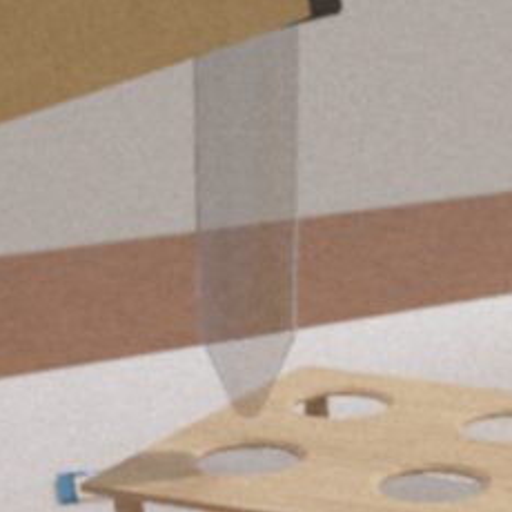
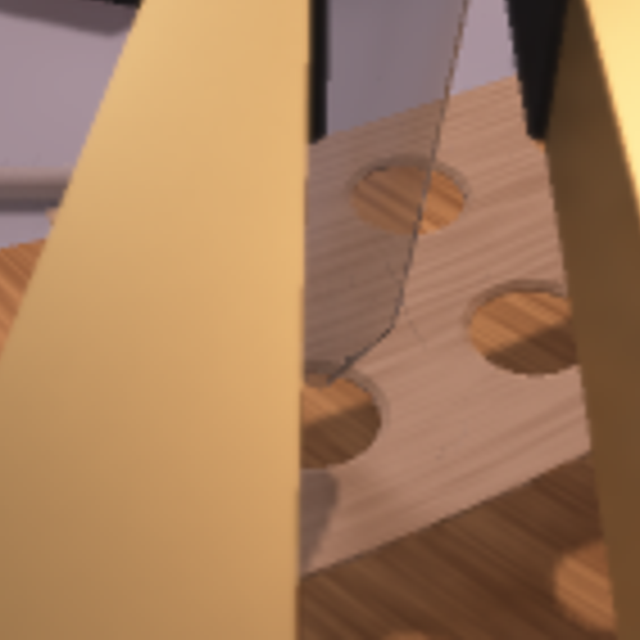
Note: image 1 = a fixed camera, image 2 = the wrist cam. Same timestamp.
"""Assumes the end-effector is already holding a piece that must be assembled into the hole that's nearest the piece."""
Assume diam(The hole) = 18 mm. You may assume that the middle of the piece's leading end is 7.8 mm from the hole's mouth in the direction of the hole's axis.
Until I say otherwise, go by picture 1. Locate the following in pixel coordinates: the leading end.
(247, 413)
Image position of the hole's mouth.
(248, 456)
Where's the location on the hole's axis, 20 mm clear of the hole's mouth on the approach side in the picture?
(240, 343)
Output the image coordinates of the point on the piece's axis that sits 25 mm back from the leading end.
(247, 272)
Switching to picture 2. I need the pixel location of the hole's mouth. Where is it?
(312, 414)
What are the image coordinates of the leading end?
(317, 377)
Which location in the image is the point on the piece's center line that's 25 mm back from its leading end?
(344, 244)
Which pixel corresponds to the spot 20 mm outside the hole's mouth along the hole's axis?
(314, 315)
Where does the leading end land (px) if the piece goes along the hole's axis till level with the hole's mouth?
(316, 414)
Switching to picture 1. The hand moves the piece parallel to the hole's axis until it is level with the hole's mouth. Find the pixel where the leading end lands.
(250, 456)
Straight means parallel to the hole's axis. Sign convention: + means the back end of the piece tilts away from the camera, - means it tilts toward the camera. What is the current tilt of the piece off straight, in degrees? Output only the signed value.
-5
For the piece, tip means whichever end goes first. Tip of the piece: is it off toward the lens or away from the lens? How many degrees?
Away from the lens, 5°
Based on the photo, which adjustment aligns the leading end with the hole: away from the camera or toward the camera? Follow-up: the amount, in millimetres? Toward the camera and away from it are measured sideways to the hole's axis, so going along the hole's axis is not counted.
0.5 mm away
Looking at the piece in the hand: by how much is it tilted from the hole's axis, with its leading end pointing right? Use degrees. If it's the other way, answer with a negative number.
-3
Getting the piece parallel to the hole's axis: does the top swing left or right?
left
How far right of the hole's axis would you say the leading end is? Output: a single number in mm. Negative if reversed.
0.4
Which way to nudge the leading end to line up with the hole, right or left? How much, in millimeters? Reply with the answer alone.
0.4 mm left
